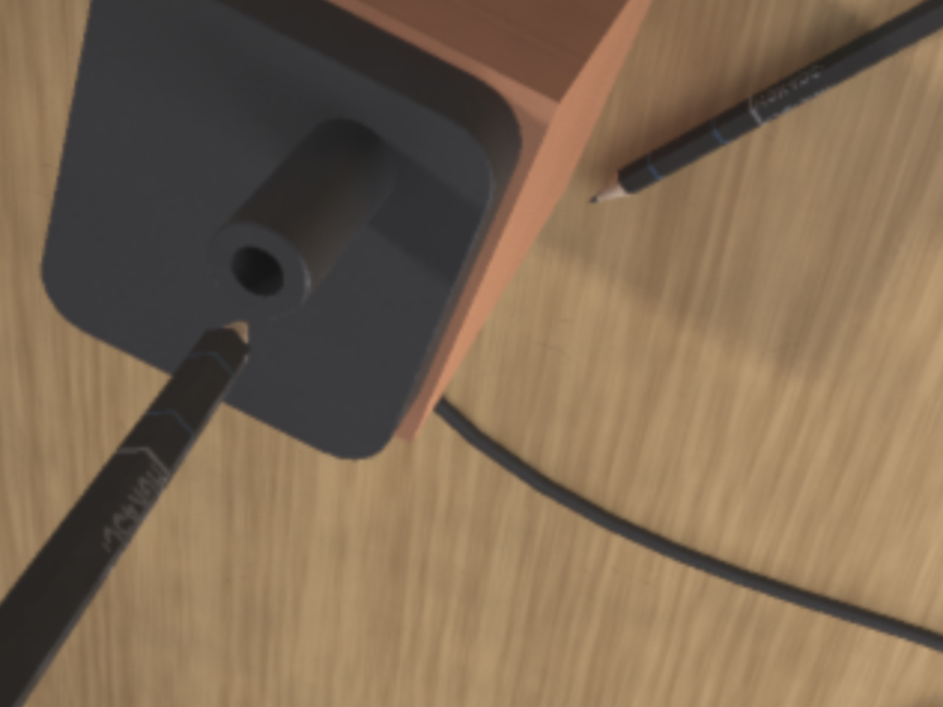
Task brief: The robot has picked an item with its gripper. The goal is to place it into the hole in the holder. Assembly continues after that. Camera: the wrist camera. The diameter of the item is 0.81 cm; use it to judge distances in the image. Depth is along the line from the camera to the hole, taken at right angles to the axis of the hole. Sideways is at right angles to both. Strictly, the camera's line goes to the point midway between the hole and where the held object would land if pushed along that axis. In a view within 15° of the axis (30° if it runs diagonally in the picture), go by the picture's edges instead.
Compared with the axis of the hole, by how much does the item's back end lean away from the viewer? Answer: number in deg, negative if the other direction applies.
-18
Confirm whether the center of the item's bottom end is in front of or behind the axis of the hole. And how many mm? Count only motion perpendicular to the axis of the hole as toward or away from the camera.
behind, 4 mm
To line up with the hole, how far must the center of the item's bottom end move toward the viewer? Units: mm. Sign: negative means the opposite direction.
4
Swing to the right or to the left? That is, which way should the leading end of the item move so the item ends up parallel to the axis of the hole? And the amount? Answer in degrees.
right, 2°
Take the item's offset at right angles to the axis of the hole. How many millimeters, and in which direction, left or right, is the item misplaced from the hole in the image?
3 mm, right
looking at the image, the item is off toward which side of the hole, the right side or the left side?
the right side
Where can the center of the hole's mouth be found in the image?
(257, 271)
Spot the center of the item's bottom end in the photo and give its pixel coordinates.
(245, 321)
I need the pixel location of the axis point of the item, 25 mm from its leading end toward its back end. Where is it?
(201, 383)
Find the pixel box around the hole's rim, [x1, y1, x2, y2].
[231, 246, 283, 296]
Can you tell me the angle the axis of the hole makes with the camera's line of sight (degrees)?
41°
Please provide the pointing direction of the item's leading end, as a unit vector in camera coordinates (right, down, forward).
[0.04, -0.41, 0.91]
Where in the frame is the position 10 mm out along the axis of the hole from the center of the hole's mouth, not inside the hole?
(228, 304)
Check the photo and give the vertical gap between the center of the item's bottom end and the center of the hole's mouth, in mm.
6 mm
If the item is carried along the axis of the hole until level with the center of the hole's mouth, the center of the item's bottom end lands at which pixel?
(262, 300)
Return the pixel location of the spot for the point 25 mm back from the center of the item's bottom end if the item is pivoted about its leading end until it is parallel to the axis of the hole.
(168, 413)
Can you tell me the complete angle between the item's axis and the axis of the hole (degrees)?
18°
